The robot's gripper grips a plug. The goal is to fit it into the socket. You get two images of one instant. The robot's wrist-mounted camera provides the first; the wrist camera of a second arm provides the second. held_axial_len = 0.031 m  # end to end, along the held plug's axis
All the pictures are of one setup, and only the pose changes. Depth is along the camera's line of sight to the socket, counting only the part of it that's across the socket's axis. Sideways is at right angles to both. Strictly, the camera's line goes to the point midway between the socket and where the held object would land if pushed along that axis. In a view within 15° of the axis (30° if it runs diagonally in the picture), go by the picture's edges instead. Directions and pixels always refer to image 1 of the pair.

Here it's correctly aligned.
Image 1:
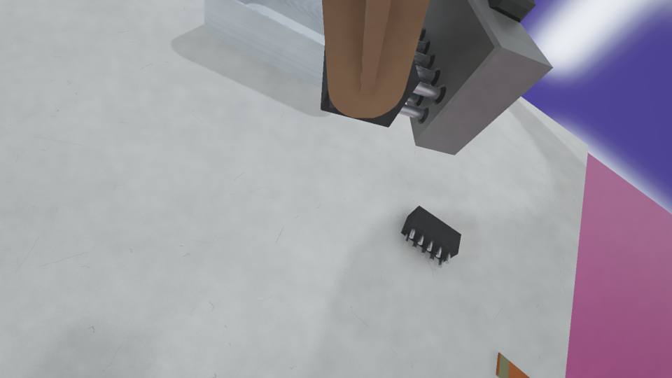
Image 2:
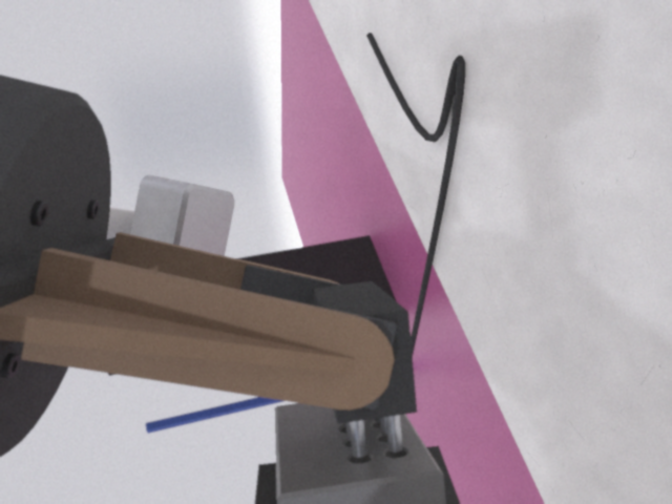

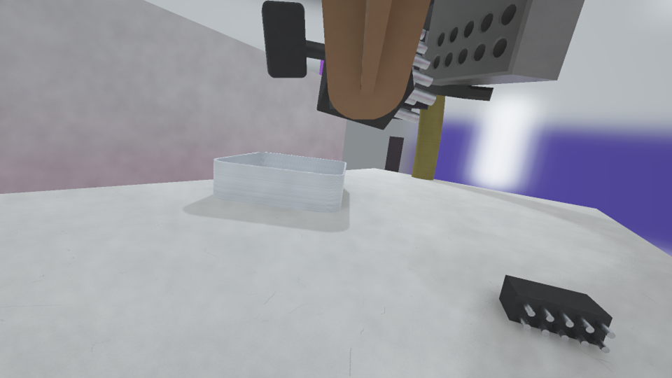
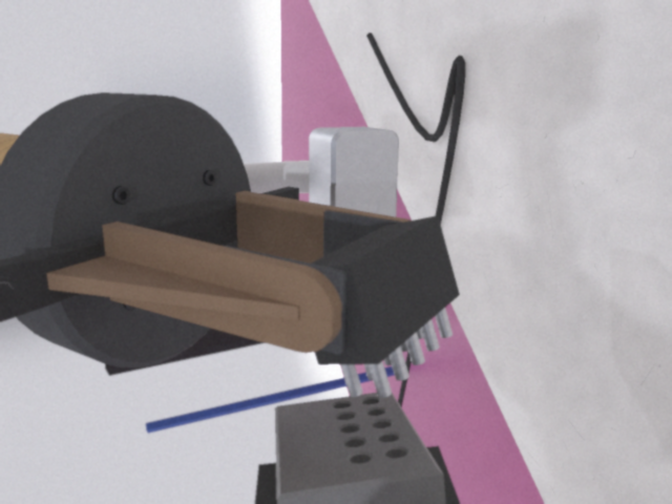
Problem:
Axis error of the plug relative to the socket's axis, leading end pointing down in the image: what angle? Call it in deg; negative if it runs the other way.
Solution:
11
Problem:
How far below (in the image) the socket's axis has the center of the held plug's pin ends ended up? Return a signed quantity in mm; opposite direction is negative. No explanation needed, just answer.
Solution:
10.9
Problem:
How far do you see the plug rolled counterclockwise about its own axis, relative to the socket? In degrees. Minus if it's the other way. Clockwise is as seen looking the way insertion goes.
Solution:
-44
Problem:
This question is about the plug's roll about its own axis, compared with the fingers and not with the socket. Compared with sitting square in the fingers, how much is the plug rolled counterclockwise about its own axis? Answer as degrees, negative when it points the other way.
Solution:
-5
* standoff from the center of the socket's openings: 14.3 mm

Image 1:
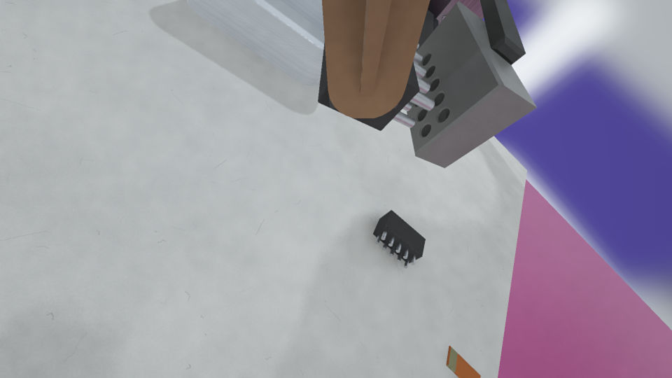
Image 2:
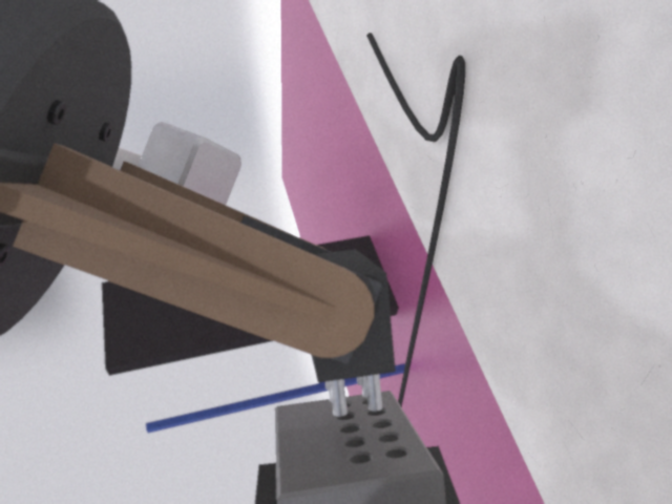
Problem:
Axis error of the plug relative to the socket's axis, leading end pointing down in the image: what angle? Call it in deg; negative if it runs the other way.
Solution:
1
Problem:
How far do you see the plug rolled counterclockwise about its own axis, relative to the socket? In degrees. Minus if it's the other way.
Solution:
0
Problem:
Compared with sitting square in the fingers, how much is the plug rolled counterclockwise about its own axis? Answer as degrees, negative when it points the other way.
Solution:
0
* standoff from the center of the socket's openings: 9.2 mm

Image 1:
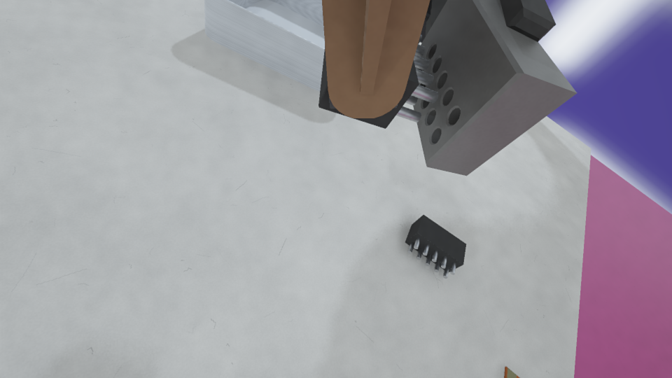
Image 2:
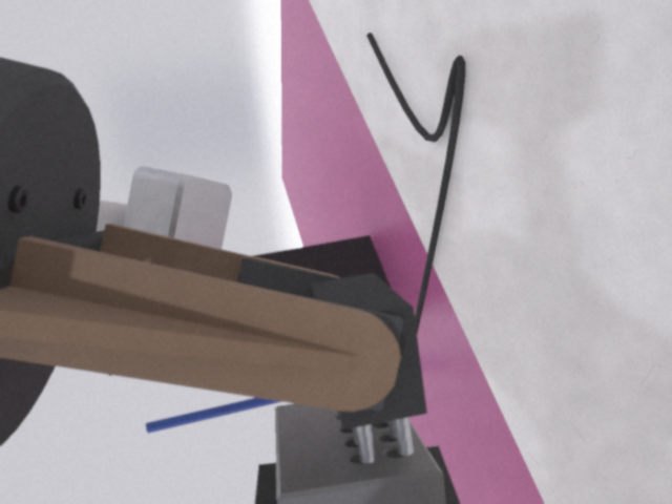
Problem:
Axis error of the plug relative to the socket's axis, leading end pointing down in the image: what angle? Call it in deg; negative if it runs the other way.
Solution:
3
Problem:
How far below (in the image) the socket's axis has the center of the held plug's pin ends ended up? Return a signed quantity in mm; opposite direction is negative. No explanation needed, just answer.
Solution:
-2.8
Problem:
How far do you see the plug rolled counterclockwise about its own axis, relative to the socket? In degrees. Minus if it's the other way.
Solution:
0
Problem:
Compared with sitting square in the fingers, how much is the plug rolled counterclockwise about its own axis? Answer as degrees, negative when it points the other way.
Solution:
0
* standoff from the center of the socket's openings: 3.4 mm

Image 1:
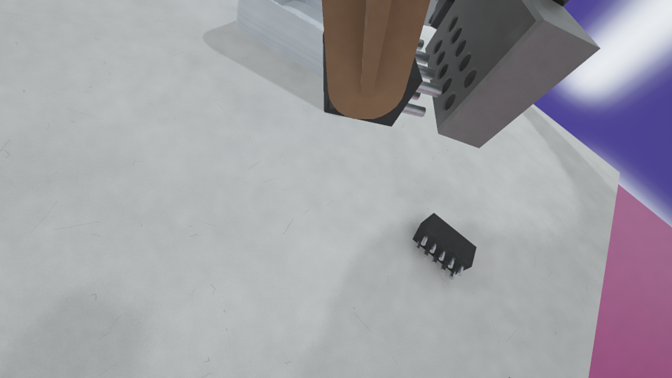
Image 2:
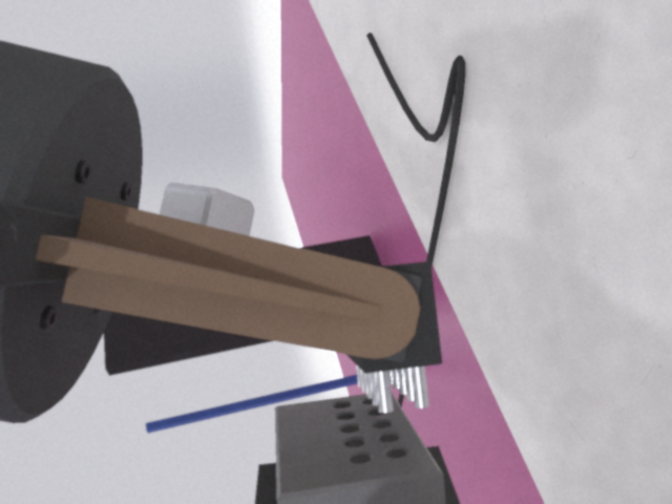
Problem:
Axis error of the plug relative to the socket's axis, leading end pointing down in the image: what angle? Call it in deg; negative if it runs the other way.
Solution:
-4
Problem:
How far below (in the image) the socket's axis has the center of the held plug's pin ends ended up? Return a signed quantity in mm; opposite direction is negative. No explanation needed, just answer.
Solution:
6.0
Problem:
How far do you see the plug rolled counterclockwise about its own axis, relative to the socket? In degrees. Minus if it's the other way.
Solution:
0
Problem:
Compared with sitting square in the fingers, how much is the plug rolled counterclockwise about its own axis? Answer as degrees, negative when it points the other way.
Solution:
0
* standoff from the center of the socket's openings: 7.0 mm
